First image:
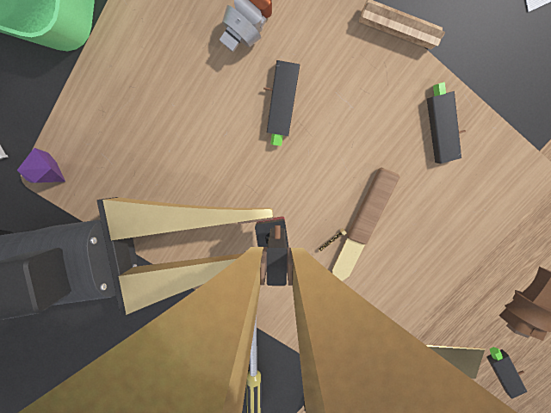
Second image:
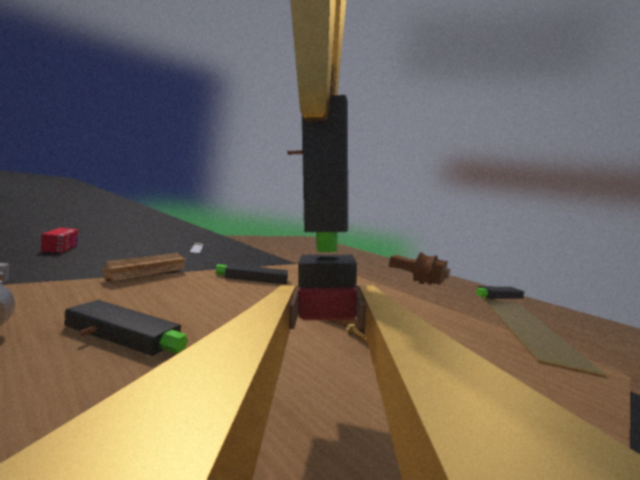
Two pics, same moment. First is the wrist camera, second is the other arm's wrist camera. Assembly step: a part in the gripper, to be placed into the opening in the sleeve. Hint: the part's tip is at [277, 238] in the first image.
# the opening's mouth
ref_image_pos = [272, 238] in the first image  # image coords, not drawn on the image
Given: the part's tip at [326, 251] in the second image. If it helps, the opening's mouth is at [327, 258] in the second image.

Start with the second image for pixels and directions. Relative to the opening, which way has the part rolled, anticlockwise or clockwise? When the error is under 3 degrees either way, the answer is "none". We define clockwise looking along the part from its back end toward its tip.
clockwise
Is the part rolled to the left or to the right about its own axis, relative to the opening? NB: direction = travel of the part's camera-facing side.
left
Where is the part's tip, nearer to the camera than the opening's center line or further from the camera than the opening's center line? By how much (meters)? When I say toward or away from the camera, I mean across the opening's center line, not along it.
further, 0.0040 m
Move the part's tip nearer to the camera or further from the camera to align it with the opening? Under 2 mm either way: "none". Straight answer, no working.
nearer
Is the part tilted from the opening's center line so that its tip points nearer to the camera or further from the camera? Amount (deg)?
0.0 degrees
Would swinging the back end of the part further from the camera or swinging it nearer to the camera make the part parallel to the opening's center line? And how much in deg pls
0.0 degrees
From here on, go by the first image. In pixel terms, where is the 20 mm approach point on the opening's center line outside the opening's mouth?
[271, 245]
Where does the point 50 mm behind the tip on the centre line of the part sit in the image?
[277, 258]
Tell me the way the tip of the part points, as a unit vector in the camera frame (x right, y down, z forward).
[-0.01, -0.09, 1.00]
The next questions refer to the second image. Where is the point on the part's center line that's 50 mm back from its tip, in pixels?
[325, 135]
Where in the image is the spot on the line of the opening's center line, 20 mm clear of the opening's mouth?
[327, 212]
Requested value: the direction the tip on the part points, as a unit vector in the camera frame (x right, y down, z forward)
[0.01, 0.99, 0.11]
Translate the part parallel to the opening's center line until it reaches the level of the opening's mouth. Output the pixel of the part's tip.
[326, 256]
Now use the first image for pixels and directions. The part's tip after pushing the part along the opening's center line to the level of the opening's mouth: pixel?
[277, 237]
